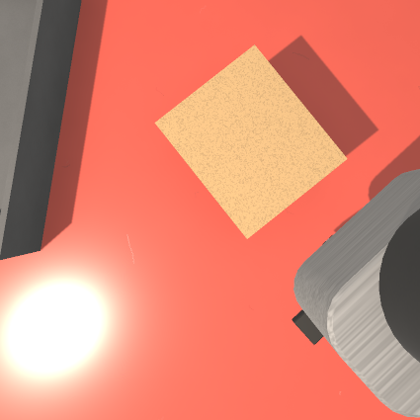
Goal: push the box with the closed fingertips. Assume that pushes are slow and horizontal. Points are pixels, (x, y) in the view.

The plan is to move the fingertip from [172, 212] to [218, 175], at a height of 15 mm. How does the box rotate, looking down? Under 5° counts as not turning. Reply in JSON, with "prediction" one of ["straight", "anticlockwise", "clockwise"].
{"prediction": "straight"}
